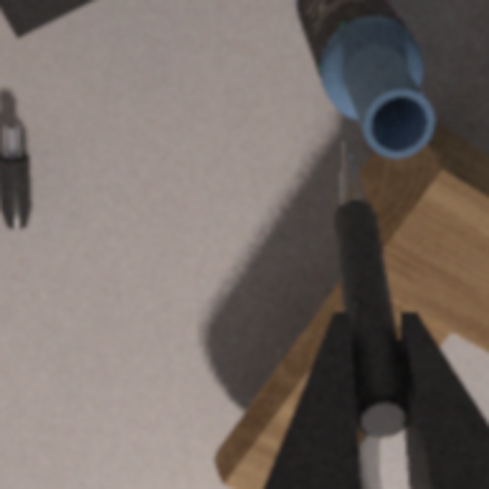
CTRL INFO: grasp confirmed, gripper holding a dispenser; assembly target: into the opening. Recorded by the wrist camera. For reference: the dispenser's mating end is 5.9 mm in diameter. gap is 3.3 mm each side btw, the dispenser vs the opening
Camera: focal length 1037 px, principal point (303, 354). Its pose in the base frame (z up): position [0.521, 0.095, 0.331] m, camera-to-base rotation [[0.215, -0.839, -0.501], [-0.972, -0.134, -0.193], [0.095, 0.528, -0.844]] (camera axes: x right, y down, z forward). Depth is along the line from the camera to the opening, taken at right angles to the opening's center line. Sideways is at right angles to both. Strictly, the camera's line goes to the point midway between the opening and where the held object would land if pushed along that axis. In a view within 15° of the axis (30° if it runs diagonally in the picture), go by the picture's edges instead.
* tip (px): (345, 142)
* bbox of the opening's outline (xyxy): [371, 96, 427, 151]
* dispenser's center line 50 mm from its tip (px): (361, 261)
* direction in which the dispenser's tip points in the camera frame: [-0.03, -0.59, 0.81]
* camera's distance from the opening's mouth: 23.5 cm
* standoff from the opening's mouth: 0.0040 m
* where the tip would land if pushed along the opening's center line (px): (342, 136)

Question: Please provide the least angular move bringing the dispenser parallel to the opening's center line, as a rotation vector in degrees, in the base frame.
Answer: [3, 5, 0]

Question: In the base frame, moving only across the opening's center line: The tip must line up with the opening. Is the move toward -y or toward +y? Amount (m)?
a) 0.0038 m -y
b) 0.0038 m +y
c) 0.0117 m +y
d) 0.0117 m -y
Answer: d

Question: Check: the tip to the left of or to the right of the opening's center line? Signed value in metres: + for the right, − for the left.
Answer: -0.0123

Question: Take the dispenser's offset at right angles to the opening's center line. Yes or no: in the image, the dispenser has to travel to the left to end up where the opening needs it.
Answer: No

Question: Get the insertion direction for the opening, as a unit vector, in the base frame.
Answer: [0.00, 0.00, -1.00]

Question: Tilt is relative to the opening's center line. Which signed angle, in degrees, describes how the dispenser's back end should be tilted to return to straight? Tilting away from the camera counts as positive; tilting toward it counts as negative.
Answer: -2°

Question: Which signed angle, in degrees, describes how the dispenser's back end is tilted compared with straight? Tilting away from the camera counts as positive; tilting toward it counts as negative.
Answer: +2°

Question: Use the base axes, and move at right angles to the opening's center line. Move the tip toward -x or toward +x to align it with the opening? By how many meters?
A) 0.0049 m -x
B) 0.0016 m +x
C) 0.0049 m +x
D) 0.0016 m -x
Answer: C

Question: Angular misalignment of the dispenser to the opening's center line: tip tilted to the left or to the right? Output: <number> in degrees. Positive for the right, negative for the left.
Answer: +5

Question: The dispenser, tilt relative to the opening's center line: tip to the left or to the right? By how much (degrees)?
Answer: right, 5°
